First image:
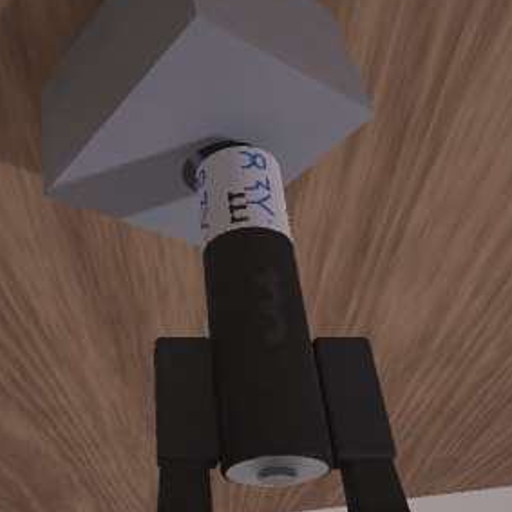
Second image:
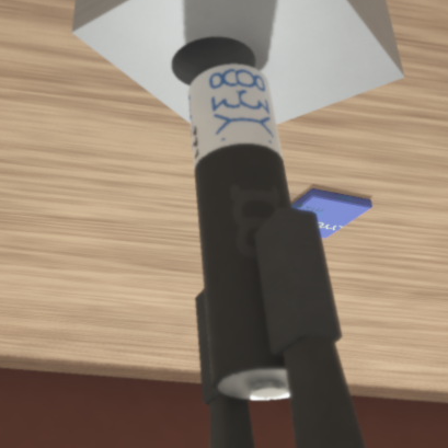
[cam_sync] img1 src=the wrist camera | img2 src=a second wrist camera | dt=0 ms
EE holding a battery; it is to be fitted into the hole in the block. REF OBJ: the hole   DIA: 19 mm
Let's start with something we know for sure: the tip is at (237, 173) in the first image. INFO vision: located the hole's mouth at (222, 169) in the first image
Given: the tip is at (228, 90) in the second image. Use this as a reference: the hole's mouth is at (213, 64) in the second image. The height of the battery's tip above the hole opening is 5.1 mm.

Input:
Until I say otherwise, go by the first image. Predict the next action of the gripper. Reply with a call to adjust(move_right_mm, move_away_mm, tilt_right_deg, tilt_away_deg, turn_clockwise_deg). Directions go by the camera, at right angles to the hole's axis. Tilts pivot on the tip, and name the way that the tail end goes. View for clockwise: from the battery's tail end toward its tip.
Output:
adjust(-3.0, 3.6, 5, 2, 0)
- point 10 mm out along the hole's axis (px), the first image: (230, 203)
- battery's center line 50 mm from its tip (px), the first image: (265, 385)
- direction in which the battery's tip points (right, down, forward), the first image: [0.00, -0.80, 0.60]
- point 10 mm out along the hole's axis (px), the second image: (214, 100)
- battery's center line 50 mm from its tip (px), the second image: (256, 299)
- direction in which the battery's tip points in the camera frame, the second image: [0.00, -0.80, 0.60]
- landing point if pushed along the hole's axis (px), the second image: (227, 73)
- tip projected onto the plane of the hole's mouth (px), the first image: (232, 156)
